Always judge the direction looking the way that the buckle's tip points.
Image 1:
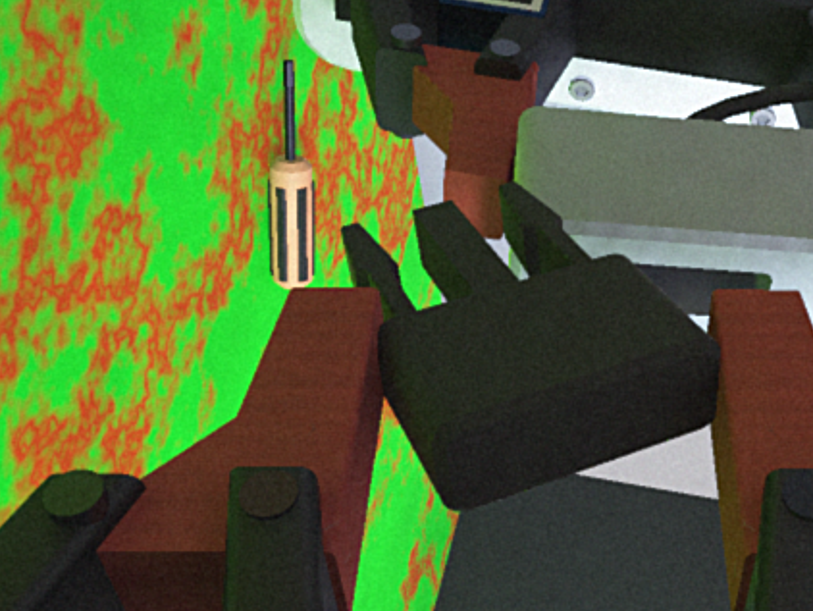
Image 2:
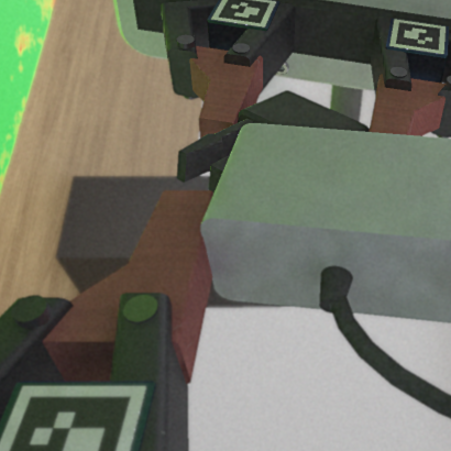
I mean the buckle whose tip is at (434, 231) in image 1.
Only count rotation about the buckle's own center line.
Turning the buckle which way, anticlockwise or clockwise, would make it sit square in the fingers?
clockwise
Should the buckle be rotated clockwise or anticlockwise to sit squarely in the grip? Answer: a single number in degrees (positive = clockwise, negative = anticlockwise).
5
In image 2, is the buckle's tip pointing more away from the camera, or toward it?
toward
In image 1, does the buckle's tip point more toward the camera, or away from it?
away
